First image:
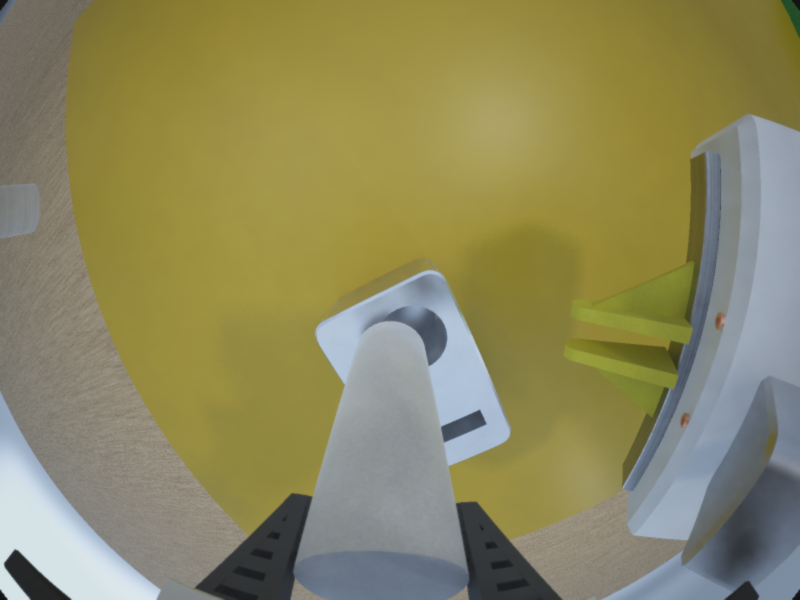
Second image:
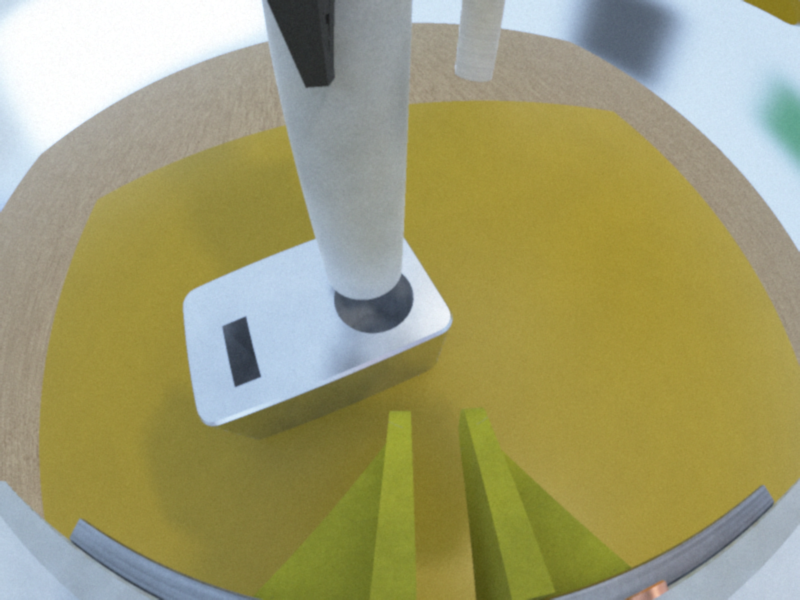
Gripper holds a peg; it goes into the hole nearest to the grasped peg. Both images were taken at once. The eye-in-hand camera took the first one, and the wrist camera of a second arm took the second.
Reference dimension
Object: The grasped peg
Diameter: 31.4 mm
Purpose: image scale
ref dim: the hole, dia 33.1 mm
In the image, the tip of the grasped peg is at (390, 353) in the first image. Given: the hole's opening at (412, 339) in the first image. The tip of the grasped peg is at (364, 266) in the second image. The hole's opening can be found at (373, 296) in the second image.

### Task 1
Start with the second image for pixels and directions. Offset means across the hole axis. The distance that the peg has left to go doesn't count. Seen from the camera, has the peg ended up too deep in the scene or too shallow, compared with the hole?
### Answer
Too deep
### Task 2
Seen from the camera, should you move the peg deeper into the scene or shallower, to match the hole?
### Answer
Shallower
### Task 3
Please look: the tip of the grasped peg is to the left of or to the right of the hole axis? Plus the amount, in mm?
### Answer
2.4 mm left
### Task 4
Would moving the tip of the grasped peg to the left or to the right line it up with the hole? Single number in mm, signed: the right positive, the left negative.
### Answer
2.4
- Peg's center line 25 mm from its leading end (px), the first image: (389, 381)
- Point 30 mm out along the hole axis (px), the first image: (416, 369)
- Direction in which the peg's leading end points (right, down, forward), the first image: [-0.01, -0.26, 0.97]
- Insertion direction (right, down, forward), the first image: [-0.01, -0.26, 0.97]
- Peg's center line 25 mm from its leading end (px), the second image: (358, 224)
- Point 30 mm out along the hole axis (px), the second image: (368, 250)
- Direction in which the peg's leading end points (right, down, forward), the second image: [-0.02, 0.50, 0.87]
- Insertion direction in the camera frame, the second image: [-0.02, 0.50, 0.87]
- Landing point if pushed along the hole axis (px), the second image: (365, 276)
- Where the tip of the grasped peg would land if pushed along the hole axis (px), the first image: (390, 347)
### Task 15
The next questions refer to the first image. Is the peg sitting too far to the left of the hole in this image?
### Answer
Yes
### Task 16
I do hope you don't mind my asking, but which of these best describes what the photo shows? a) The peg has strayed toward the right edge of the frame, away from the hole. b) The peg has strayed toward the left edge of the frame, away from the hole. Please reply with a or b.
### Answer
b
